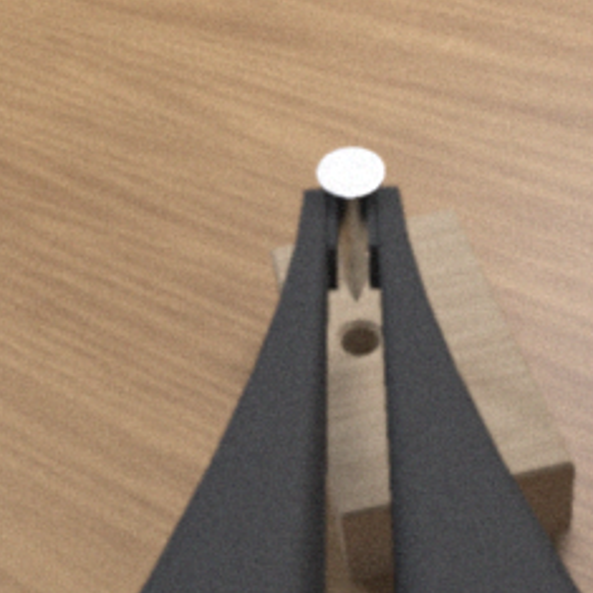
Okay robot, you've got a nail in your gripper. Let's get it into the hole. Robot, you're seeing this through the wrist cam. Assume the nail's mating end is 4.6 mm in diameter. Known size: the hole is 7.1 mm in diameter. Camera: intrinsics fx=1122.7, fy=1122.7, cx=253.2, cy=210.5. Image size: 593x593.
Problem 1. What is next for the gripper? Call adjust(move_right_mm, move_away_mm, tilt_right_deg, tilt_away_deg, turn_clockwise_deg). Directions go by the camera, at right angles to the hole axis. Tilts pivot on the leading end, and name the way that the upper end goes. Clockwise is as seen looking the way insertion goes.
adjust(-0.2, -2.6, -3, 6, 0)
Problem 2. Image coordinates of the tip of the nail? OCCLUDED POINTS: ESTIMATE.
(356, 300)
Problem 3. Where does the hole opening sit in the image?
(359, 338)
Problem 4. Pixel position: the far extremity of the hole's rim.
(357, 323)
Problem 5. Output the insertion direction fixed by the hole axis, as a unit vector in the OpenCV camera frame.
[0.15, 0.74, 0.65]
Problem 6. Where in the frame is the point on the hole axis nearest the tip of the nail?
(356, 311)
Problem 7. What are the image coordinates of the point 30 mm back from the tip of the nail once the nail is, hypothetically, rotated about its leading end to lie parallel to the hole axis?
(339, 171)
